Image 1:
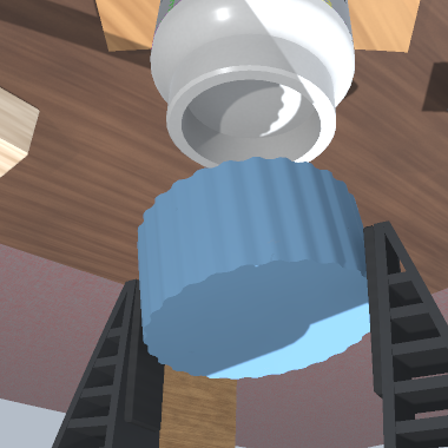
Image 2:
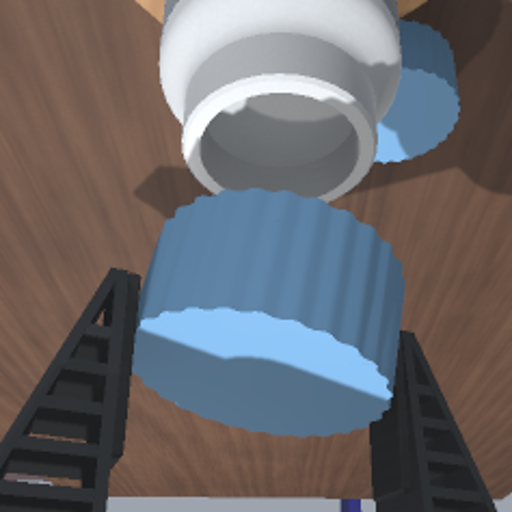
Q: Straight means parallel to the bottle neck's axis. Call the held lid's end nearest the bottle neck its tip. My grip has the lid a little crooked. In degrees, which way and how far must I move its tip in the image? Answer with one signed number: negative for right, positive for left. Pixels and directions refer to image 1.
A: -9.2°
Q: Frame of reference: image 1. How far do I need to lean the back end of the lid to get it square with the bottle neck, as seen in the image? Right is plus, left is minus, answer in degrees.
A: -9.2°
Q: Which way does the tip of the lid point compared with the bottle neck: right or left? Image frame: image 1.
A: Left
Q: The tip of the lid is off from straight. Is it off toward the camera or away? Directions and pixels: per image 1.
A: away
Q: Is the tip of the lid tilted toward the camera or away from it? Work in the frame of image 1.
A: away
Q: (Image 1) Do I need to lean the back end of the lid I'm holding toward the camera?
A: No.
